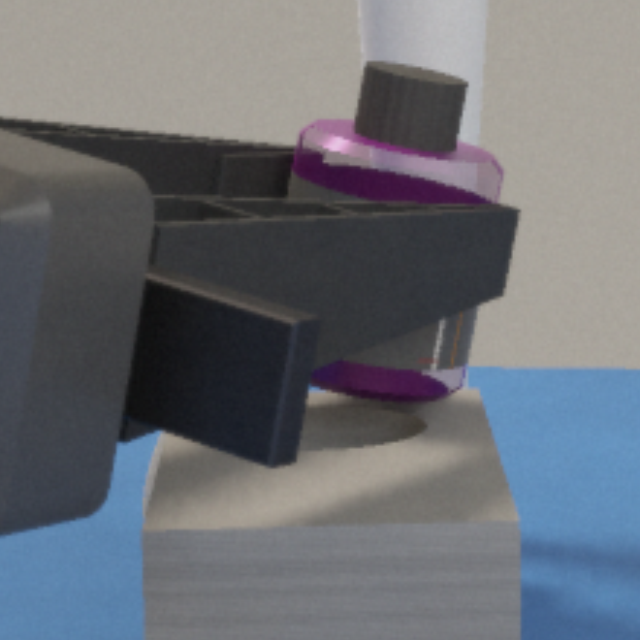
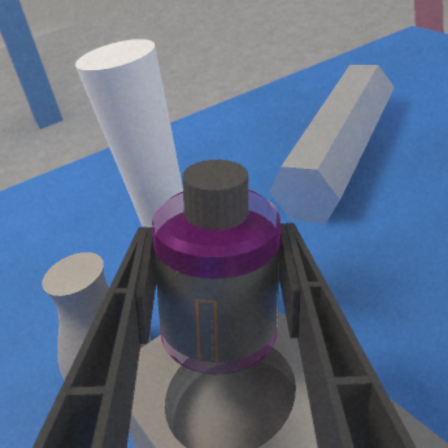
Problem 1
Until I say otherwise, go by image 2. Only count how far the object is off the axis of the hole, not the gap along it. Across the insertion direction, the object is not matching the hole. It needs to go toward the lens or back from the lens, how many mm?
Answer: Toward the lens, 16.3 mm.
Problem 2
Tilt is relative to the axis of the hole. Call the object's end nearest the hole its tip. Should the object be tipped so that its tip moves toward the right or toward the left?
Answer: Its tip should move toward the right.
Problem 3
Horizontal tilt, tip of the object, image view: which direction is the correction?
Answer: Right
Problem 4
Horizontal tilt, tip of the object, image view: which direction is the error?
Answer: Left
